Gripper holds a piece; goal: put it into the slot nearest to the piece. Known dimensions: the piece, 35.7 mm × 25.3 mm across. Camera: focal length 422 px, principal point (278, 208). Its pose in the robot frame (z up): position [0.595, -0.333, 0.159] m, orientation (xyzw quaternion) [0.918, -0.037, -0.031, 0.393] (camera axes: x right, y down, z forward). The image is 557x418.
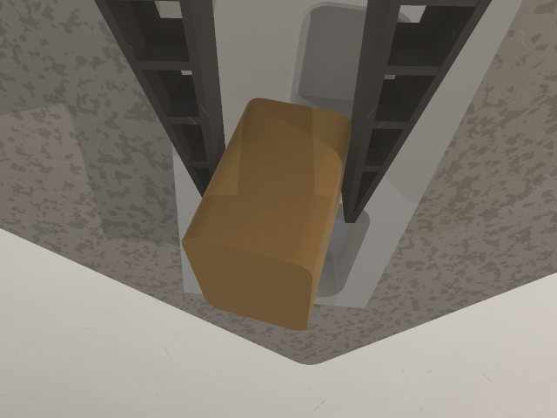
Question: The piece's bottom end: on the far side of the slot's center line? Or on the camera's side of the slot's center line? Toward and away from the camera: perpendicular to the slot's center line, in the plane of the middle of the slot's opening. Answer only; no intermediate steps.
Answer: far side
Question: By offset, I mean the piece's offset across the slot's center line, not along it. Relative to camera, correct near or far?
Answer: Near
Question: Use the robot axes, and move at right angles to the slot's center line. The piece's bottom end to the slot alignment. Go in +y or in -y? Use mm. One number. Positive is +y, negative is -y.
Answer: 3
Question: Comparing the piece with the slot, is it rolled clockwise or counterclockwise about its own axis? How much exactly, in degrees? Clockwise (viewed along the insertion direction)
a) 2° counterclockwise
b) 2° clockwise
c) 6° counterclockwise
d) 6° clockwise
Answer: c
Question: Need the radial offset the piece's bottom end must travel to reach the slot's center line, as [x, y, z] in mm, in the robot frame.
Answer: [14.1, 3.2, 0.0]
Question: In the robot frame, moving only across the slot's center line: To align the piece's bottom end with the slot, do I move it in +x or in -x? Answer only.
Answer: +x
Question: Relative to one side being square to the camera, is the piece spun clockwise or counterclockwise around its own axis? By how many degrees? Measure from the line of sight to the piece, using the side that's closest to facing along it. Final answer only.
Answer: counterclockwise, 12°
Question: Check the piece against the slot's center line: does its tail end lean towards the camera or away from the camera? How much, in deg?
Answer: away, 8°
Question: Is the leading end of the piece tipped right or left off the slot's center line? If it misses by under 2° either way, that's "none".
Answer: right
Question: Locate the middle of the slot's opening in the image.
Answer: (343, 80)
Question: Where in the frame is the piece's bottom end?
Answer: (297, 157)
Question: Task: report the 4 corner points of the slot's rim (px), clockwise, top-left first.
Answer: (305, 5), (415, 19), (373, 139), (285, 129)
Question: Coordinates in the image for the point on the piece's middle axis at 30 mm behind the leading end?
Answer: (262, 257)
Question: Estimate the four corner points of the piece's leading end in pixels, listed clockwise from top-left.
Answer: (245, 94), (355, 115), (339, 207), (255, 188)
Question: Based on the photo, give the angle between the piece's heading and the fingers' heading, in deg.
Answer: 100°
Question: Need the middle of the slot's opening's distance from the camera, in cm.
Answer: 13.4 cm
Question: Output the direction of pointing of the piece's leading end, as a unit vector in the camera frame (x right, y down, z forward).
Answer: [0.28, -0.80, 0.53]
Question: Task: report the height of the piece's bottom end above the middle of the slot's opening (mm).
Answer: 31 mm
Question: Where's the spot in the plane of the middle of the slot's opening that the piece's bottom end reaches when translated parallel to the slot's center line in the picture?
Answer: (297, 93)
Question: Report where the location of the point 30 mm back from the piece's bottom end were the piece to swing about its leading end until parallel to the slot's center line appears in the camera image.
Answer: (297, 249)
